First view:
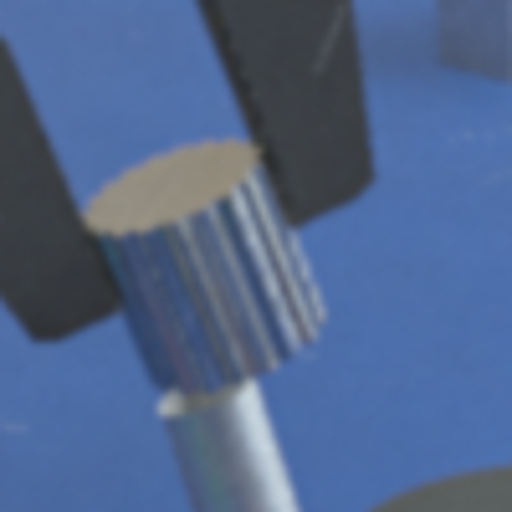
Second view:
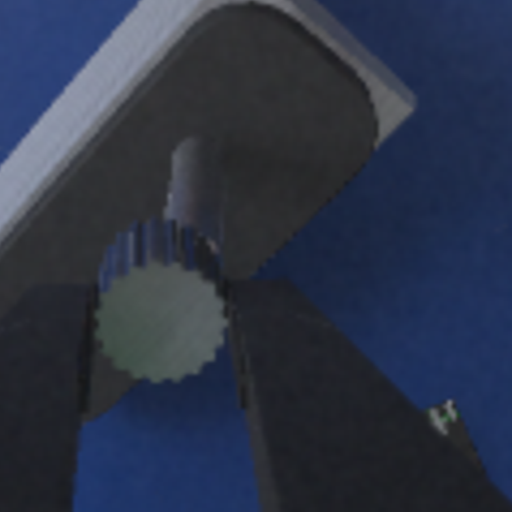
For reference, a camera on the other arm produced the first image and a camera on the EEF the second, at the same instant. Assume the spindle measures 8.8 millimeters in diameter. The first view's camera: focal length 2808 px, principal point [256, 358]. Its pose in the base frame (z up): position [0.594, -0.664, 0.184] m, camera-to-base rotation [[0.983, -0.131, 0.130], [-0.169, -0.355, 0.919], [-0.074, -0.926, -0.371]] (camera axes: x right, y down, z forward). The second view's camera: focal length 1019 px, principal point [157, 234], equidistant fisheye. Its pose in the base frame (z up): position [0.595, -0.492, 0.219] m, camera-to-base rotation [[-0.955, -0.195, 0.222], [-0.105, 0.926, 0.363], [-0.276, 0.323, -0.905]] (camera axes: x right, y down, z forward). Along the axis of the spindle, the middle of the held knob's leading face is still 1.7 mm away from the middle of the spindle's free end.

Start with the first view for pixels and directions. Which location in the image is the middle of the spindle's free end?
[200, 379]
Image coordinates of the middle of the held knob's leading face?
[236, 344]
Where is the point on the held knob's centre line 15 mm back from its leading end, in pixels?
[175, 196]
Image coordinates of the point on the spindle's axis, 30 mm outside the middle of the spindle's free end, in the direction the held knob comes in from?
[91, 55]
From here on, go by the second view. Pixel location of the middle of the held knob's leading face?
[159, 274]
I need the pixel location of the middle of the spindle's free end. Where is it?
[189, 266]
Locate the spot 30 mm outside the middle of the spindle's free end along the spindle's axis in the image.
[175, 402]
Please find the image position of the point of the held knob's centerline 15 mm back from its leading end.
[160, 319]
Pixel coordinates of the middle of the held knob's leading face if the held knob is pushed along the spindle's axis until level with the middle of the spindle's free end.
[160, 267]
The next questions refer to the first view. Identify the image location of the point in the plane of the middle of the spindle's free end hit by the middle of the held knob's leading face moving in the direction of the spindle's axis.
[242, 362]
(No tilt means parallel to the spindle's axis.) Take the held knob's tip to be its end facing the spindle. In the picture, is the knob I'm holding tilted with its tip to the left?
No
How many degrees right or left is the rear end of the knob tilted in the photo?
3.7° left.
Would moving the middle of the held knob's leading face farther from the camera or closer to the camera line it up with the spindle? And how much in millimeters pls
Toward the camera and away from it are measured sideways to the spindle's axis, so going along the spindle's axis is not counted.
closer, 1.0 mm
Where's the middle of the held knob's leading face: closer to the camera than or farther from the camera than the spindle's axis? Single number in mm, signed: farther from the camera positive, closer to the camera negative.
1.0
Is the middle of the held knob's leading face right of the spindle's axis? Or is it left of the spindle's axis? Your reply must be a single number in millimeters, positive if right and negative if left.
3.9
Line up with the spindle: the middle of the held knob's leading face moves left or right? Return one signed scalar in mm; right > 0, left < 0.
-3.9
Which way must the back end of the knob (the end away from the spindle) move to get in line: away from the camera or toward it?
Away from the camera
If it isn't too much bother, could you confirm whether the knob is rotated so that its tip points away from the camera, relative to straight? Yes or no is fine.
Yes
